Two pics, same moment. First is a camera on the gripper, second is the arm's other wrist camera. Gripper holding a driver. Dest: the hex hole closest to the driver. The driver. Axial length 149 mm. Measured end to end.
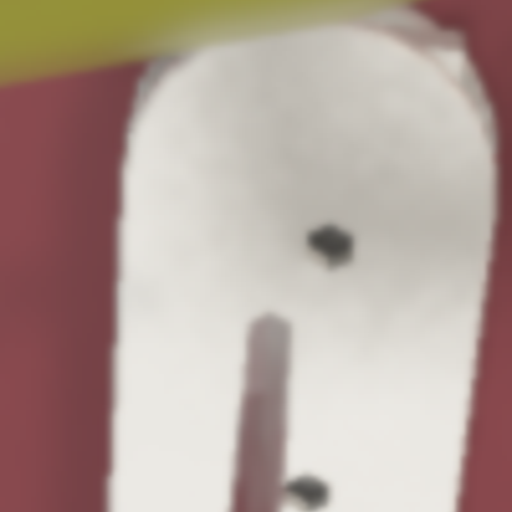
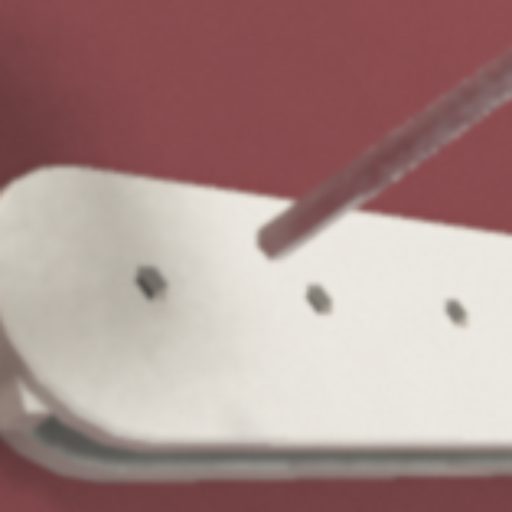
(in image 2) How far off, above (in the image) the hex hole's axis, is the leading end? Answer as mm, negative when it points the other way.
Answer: -3.4
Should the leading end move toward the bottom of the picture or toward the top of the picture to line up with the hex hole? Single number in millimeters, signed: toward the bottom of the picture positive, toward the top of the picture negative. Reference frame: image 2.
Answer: -3.4
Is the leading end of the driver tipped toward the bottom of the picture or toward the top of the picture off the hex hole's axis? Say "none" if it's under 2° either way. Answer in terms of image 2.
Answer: none
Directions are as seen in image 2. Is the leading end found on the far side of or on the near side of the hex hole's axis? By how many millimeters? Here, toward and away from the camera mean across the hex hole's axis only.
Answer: 1.7 mm to the near side
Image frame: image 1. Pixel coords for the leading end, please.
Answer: (270, 332)
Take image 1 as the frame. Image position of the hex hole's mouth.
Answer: (329, 247)
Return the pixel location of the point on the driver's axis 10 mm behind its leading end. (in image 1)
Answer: (263, 414)
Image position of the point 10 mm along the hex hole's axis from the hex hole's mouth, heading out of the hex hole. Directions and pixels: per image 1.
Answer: (324, 325)
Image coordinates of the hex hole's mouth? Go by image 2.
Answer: (152, 283)
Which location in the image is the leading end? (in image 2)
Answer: (267, 246)
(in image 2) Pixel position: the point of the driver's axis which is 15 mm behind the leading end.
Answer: (405, 147)
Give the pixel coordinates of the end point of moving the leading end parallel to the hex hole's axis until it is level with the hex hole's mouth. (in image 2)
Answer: (164, 321)
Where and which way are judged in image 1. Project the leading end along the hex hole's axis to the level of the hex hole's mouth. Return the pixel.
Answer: (278, 243)
